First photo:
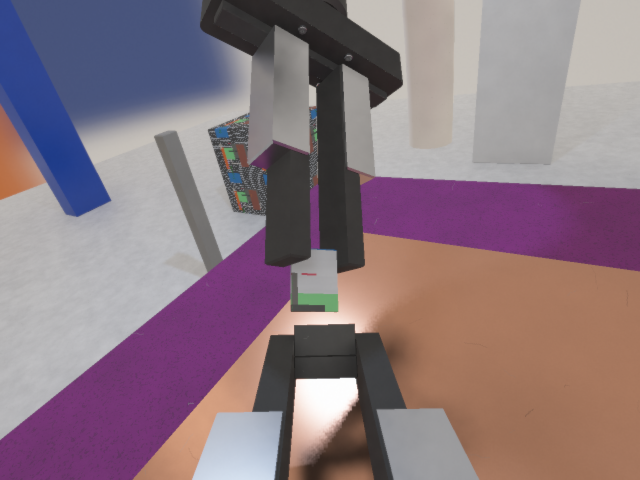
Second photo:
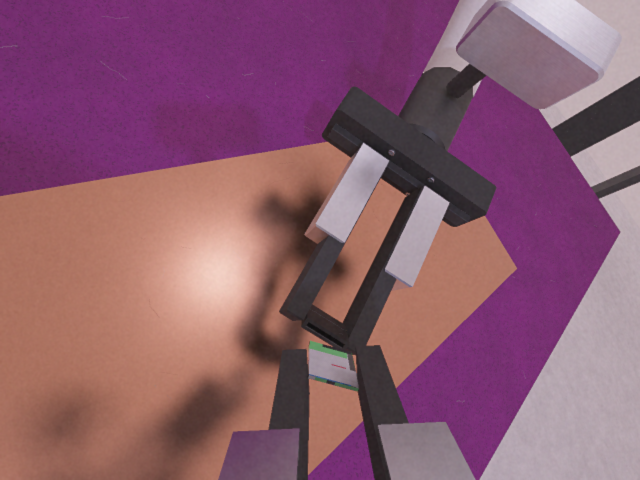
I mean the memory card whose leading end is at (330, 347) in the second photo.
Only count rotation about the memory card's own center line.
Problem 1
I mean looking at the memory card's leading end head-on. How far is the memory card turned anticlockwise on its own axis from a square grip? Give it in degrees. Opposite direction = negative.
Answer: +20

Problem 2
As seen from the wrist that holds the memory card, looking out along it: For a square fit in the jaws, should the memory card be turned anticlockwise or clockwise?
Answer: anticlockwise

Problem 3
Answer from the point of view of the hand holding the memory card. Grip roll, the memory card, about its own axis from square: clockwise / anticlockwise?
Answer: clockwise

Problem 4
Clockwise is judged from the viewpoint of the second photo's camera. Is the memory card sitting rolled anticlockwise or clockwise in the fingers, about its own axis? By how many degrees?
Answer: clockwise, 20°
